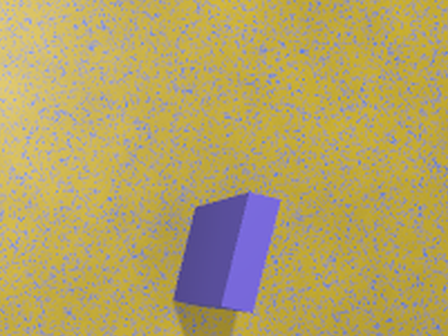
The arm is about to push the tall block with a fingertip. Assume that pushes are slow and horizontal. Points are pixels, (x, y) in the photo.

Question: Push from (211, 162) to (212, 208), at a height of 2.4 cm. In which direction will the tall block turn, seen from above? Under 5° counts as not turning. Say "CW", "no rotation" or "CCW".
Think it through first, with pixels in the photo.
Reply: In the photo, it goes mostly down.
The center of mass is at (221, 255). Projected to the push's height, it's at (214, 255).
The push's line passes through the center of mass.
Pushing down, through the center of mass, slides it with almost no turn.
Answer: no rotation
